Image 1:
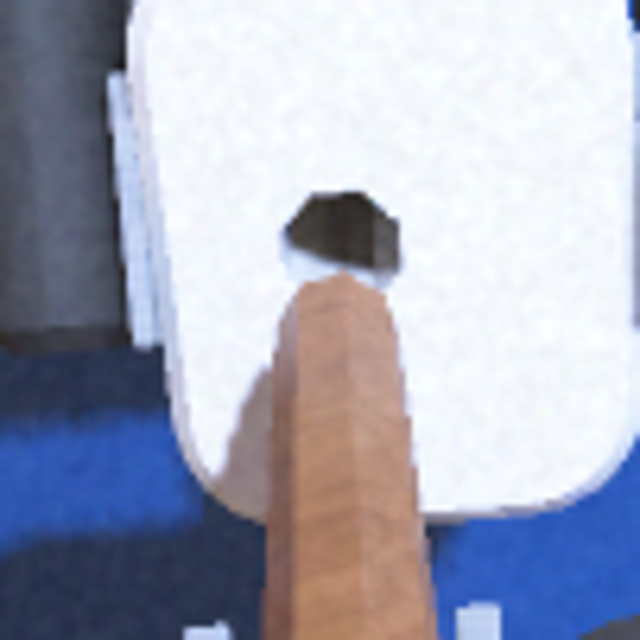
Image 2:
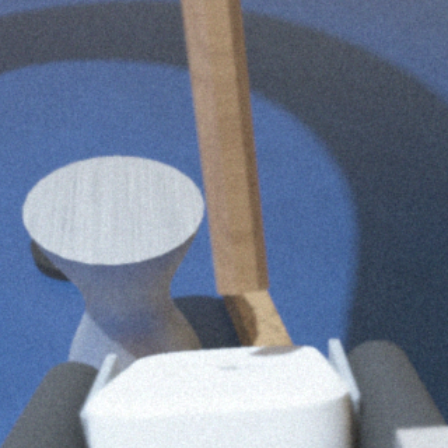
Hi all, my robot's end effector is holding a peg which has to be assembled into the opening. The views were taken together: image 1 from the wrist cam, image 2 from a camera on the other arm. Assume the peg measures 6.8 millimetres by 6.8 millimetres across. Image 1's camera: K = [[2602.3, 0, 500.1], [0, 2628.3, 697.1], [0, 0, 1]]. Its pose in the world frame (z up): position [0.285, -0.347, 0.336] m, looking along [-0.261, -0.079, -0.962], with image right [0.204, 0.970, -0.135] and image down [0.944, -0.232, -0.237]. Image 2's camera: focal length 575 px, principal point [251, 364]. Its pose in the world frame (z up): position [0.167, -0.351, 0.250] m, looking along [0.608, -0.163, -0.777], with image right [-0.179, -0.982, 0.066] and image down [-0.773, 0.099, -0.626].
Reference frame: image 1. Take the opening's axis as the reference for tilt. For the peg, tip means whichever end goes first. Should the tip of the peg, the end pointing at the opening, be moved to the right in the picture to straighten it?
Yes
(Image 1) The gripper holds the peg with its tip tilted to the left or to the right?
The tip is tilted to the left.
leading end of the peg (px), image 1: [337, 334]
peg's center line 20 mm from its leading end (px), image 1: [342, 434]
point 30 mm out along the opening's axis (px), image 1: [329, 435]
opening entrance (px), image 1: [341, 252]
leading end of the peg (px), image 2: [243, 290]
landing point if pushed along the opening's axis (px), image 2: [248, 363]
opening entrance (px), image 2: [247, 365]
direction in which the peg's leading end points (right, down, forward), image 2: [0.11, 0.96, 0.24]
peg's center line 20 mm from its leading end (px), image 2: [225, 135]
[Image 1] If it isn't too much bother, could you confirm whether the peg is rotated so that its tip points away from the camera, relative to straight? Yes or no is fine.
Yes
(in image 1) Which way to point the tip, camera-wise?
Toward the camera.
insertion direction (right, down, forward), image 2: [0.07, 0.98, 0.16]
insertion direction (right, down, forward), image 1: [-0.03, -0.46, 0.89]
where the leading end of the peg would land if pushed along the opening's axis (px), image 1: [341, 278]
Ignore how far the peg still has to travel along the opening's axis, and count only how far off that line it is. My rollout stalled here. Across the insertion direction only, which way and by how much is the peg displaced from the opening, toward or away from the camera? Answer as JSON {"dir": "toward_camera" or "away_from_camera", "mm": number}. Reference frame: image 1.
{"dir": "away_from_camera", "mm": 1.6}
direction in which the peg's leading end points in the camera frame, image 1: [-0.07, -0.39, 0.92]
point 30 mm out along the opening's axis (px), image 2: [230, 136]
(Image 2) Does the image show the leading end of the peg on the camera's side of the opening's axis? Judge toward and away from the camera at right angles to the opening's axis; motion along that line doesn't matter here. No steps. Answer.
no
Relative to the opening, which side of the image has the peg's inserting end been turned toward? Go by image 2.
Right
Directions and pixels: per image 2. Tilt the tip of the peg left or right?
Left
